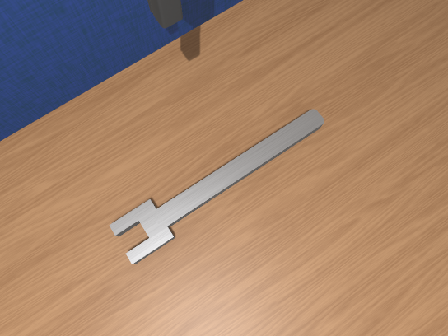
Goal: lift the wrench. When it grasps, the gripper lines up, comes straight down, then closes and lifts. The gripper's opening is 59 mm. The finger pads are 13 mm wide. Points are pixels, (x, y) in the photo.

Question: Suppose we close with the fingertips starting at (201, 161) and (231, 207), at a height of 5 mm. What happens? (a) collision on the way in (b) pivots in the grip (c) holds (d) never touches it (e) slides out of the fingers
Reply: c
